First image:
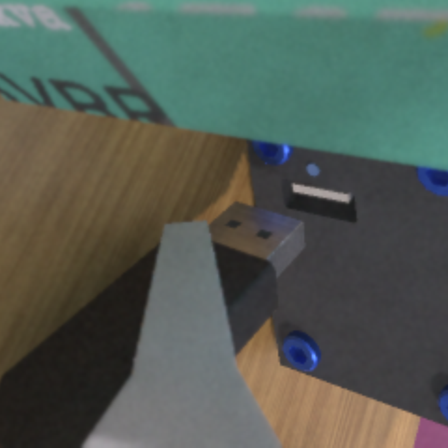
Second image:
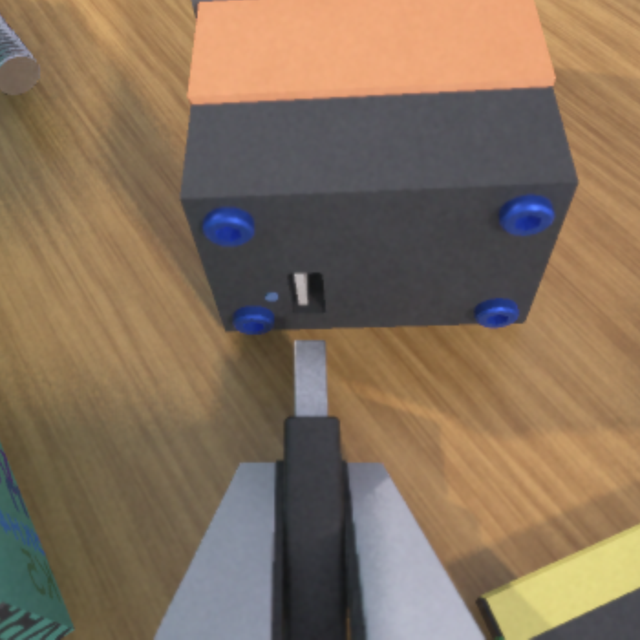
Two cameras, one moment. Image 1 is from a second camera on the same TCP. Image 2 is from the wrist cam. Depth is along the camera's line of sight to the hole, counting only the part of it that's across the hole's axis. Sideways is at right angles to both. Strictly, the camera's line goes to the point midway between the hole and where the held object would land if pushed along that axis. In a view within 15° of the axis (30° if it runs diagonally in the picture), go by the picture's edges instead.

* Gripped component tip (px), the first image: (269, 223)
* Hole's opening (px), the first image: (317, 200)
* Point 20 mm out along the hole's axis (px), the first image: (250, 269)
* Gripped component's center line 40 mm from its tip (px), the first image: (87, 401)
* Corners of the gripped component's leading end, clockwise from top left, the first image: (235, 199), (304, 220), (305, 247), (237, 225)
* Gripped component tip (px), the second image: (309, 356)
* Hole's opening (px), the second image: (307, 294)
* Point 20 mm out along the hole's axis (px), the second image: (307, 422)
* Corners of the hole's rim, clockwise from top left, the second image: (286, 273), (322, 272), (326, 313), (293, 314)
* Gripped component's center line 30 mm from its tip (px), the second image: (312, 576)
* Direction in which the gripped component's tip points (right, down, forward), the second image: [0.00, -0.81, 0.59]
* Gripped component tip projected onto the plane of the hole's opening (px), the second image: (309, 305)
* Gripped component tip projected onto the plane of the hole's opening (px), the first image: (297, 196)

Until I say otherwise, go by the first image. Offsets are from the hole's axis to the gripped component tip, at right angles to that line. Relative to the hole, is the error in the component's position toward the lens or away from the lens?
Away from the lens

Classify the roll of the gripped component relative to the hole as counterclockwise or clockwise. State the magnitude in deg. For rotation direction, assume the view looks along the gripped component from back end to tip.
Clockwise, 4.6°

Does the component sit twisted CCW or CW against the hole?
It sits twisted 4.6° CW.

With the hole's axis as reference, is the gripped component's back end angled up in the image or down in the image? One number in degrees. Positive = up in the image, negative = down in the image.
-0.3

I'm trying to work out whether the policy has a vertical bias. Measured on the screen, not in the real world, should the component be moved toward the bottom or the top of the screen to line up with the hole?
Bottom

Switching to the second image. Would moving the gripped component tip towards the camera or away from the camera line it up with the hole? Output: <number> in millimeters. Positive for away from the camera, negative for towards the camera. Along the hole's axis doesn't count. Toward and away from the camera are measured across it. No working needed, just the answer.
-3.7

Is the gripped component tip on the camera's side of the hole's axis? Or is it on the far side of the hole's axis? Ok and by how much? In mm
Far side, 3.7 mm
